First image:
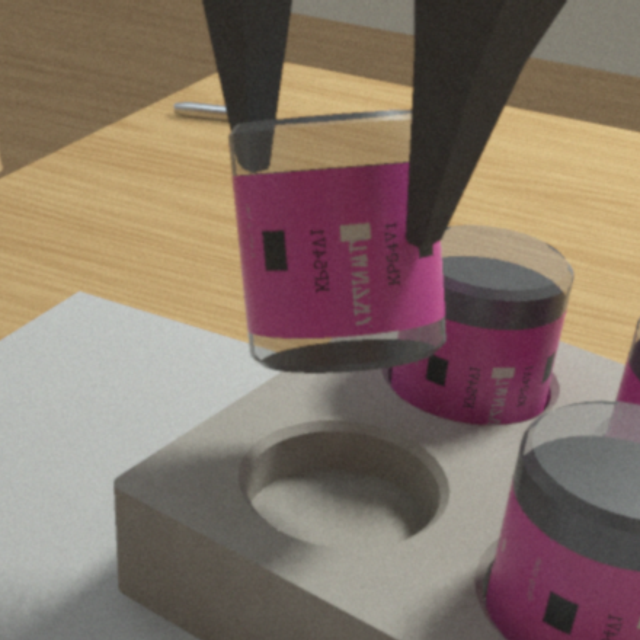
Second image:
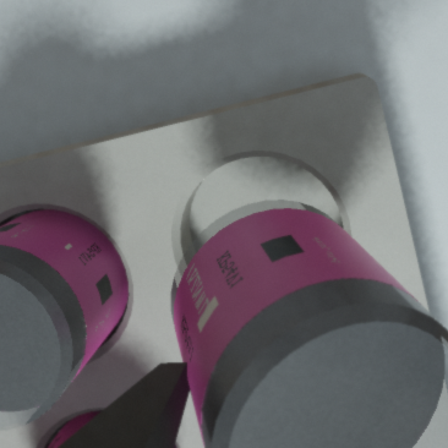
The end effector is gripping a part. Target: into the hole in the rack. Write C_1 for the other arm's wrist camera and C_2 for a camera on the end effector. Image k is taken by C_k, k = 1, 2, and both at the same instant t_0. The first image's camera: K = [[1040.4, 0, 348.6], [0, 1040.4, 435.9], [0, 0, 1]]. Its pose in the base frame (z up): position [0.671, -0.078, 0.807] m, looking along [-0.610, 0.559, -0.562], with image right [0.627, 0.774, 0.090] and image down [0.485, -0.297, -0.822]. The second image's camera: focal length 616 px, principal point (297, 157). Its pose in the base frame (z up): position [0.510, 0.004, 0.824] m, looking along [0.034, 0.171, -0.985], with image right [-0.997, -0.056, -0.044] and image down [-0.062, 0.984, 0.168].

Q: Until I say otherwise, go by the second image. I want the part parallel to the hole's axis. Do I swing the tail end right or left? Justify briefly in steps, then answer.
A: Leading end at (266, 287)
50 mm back along its center line: (352, 434)
If it were straight, that would be at (234, 414)
The difference has a component of 121.9 px right
At about 6.61 px/mm, that's 121.9 / 6.61 = 18.4 mm
Its tail end leans asin(18.4 / 50) = 22° that way, so its leading end points left
=> left
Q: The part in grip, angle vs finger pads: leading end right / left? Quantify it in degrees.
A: 19 deg left
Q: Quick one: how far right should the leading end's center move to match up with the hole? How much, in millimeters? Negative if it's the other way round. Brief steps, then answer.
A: Leading end at (266, 287), hole at (260, 239)
Gap along the axis ≈ 31.5 mm
Pushed straight in, it lands at (276, 245)
Its miss has a component of 16.8 px right
Scale that way ≈ 3.59 px/mm
Offset = 16.8 / 3.59 = 4.7 mm
=> -4.7
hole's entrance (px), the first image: (344, 479)
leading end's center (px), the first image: (348, 354)
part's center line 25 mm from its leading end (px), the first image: (339, 241)
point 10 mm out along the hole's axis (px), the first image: (348, 444)
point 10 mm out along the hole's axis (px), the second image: (257, 251)
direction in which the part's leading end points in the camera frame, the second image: [-0.31, -0.26, 0.91]
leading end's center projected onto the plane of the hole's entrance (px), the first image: (336, 468)
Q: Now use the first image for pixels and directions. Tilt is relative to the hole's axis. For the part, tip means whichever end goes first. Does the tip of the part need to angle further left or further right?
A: Further left
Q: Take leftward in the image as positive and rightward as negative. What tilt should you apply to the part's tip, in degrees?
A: 10°
